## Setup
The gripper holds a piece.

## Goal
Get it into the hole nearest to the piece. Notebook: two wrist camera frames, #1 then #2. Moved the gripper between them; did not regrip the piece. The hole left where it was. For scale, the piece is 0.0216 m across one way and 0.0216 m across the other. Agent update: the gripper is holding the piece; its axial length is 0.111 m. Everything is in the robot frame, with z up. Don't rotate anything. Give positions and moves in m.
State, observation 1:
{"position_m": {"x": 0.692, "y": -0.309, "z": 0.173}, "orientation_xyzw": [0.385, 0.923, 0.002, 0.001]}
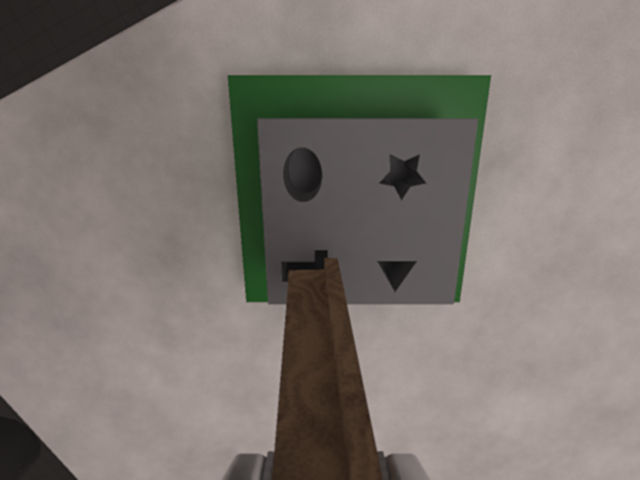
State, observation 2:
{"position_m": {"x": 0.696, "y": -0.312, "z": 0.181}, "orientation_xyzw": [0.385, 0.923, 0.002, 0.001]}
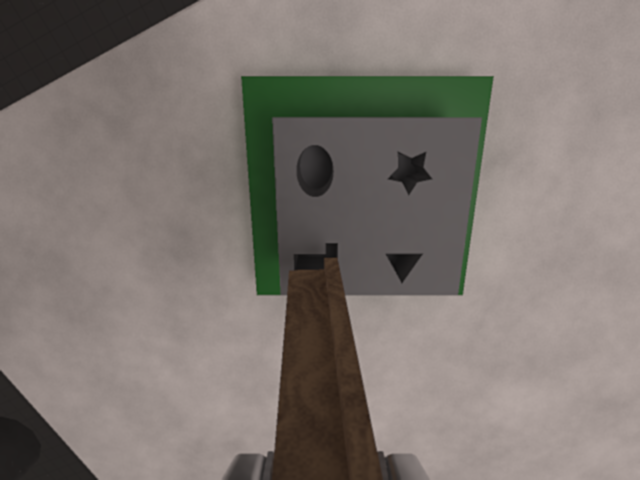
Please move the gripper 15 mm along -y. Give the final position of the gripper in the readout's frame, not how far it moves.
{"x": 0.696, "y": -0.327, "z": 0.181}
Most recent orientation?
[0.385, 0.923, 0.002, 0.001]
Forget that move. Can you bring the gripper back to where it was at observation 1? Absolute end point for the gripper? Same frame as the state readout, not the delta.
{"x": 0.692, "y": -0.309, "z": 0.173}
